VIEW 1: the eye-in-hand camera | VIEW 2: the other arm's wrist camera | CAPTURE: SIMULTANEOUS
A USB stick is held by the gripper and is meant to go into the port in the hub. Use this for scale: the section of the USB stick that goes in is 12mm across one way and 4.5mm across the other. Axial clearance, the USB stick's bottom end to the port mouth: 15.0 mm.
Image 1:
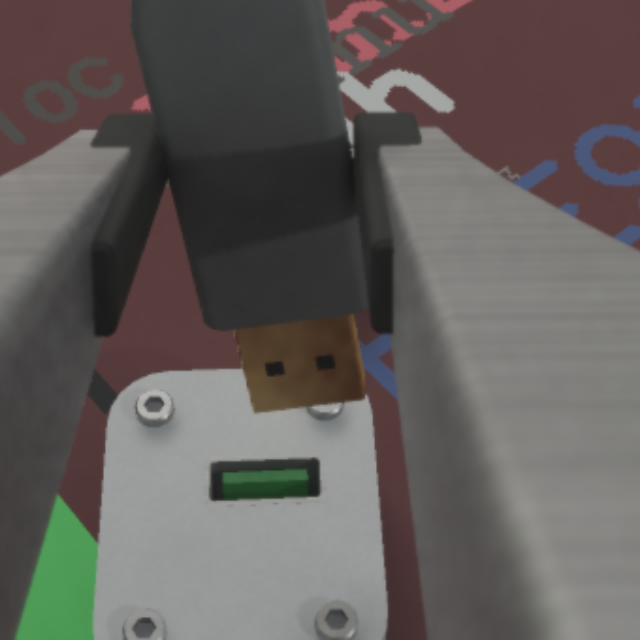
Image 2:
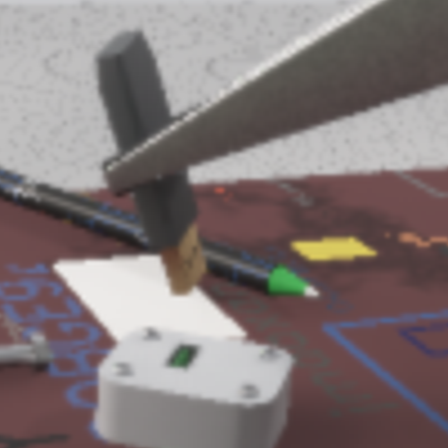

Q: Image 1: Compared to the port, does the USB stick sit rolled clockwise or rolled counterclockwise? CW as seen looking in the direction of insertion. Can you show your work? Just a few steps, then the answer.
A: Across its tip, its midline runs from (254, 401) to (365, 387)
Matched to the port, that would run from (254, 402) to (365, 386)
So it's rolled about 2° clockwise
So: Clockwise

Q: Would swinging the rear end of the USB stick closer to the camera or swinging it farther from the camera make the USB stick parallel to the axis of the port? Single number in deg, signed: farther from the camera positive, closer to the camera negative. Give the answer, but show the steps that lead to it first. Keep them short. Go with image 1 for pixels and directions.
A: If it were straight, the USB stick would be seen about 34° from end-on
It's seen about 51° from end-on
Its rear end leans 51 - 34 = 17° farther from the camera, so its tip points closer to the camera
So: -17

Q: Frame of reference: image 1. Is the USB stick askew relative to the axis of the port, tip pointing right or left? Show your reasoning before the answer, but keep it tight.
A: Tip at (309, 394)
30 mm back along its center line: (258, 153)
If it were straight, that would be at (308, 208)
The difference has a component of 48.9 px left
At about 10.58 px/mm, that's 48.9 / 10.58 = 4.6 mm
Its rear end leans asin(4.6 / 30) = 9° that way, so its tip points right
So: Right

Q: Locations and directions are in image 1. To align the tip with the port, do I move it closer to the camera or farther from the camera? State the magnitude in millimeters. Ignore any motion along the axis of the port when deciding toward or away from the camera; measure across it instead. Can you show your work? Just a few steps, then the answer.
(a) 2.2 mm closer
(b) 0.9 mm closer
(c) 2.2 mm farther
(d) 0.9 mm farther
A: Image 1: tip at (309, 394), port at (265, 479)
Image 2: tip at (189, 282), port at (183, 356)
Let g be the gap along the axis, d the offset away from image 1's camera, and s the offset to the right in image 1
s ≈ 5.1 mm
In image 1 it looks 8.4 mm out along the axis: 0.51 g + 0.86 d - 0.02 s = 8.4
In image 2 it looks 15.9 mm out along the axis: 0.91 g + 0.1 d + 0.4 s = 15.9
Solving: g = 15.1 mm, d = 0.9 mm
So: b
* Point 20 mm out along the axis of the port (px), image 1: (260, 376)
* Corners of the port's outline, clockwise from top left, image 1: (209, 462), (319, 457), (321, 497), (209, 501)
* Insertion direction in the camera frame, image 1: [-0.01, 0.72, 0.69]
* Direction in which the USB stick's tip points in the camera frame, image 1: [0.16, 0.88, 0.45]
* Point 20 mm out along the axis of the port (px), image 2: (188, 268)
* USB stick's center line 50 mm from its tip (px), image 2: (121, 54)
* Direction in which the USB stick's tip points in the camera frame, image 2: [0.26, 0.81, 0.53]
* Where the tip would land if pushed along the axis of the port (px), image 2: (185, 346)
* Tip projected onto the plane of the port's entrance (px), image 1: (310, 470)

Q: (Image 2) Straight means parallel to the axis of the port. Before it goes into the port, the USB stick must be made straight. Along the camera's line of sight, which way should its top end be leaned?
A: Away from the camera

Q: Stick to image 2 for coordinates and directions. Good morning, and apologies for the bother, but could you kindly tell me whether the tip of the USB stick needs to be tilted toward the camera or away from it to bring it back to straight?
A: Toward
